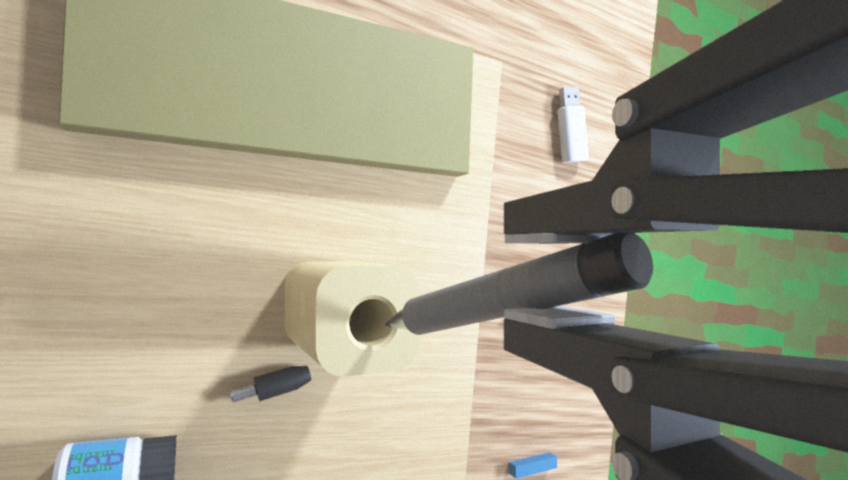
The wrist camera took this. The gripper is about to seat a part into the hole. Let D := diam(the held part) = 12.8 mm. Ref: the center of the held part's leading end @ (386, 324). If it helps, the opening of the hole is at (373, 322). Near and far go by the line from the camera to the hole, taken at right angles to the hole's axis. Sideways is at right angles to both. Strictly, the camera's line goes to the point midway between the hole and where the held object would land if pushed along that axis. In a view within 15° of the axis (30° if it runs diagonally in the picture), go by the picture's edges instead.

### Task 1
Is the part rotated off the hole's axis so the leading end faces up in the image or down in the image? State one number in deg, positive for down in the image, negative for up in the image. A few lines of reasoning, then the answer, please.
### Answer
Leading end at (386, 324)
50 mm back along its center line: (470, 302)
If it were straight, that would be at (450, 348)
The difference has a component of 51.7 px up in the image
At about 3.47 px/mm, that's 51.7 / 3.47 = 14.9 mm
Its rear end leans asin(14.9 / 50) = 17° that way, so its leading end points down in the image
Answer: 17
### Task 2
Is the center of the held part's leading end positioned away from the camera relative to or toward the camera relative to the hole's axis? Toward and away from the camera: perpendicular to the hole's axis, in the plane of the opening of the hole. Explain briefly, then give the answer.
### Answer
Leading end at (386, 324), hole at (373, 322)
Gap along the axis ≈ 2.8 mm
Pushed straight in, it lands at (383, 323)
Its miss has a component of 10.2 px away from the camera
Scale that way ≈ 2.47 px/mm
Offset = 10.2 / 2.47 = 4.1 mm
Answer: Away
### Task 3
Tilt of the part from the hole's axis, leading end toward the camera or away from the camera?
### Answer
Toward
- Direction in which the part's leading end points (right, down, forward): [-0.56, 0.25, 0.79]
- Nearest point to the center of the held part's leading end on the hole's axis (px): (375, 323)
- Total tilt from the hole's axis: 18°
